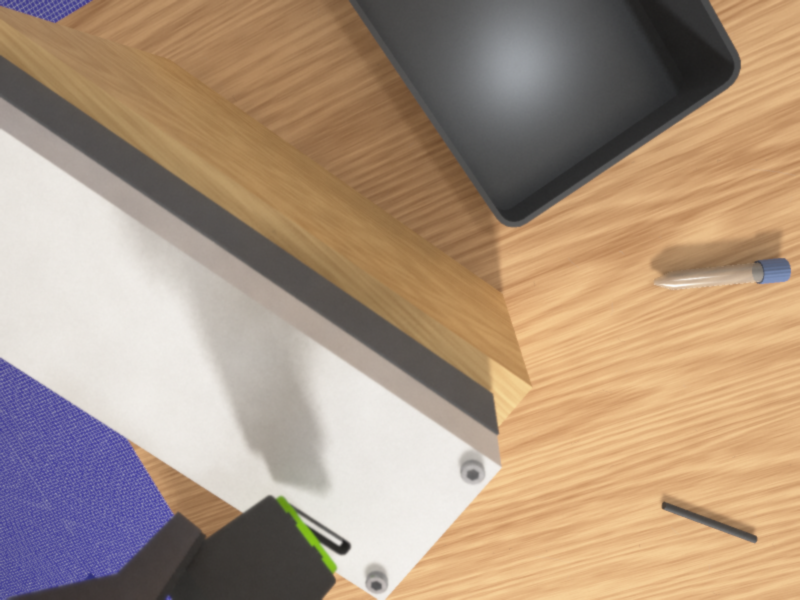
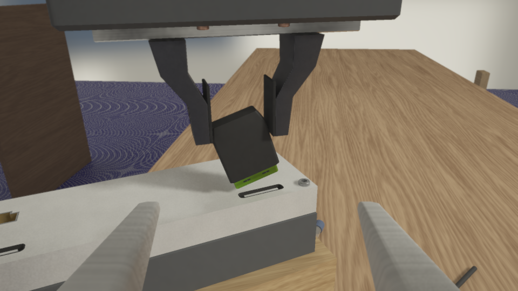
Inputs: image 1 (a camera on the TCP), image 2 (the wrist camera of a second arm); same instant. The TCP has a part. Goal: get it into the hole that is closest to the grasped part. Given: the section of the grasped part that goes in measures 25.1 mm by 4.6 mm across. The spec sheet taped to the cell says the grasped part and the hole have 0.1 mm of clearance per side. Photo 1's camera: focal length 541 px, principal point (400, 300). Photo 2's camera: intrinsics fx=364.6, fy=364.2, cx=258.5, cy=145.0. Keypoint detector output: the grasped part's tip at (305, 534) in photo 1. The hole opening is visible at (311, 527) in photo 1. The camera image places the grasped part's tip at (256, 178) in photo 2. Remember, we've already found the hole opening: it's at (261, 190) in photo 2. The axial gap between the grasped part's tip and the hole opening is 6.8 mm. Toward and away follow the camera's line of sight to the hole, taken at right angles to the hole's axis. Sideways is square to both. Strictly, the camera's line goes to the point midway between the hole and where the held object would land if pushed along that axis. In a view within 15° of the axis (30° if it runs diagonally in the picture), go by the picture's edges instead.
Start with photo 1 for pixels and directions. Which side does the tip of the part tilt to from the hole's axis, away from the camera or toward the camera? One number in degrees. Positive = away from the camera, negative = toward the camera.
5
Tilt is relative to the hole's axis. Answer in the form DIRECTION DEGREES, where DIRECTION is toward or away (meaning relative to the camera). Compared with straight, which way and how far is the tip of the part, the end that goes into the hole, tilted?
away 5
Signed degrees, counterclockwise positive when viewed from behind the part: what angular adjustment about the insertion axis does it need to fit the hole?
+8
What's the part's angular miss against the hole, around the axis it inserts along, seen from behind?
8 degrees clockwise
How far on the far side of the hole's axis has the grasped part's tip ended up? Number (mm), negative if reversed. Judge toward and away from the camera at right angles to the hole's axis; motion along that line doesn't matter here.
-2.9
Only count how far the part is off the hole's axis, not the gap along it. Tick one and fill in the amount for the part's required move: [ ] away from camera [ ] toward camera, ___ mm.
Away from camera, 2.9 mm
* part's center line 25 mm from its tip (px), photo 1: (249, 586)
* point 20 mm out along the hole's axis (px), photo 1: (290, 580)
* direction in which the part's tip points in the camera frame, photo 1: [0.35, -0.07, 0.93]
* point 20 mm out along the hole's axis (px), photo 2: (261, 157)
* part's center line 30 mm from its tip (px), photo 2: (238, 132)
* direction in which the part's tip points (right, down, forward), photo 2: [0.30, 0.82, 0.49]
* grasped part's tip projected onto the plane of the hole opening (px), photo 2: (256, 189)
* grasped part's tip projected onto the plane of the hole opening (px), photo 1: (311, 518)
